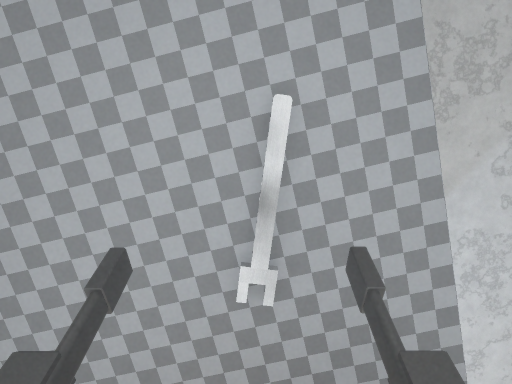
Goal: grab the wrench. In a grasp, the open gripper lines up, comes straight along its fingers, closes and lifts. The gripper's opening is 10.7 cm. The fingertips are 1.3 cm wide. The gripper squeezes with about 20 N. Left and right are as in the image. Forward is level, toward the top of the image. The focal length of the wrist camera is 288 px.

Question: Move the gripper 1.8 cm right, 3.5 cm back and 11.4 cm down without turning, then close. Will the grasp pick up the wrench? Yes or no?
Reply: Yes

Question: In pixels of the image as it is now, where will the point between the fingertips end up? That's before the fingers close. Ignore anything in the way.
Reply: (266, 242)

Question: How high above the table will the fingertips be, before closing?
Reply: 1.0 cm
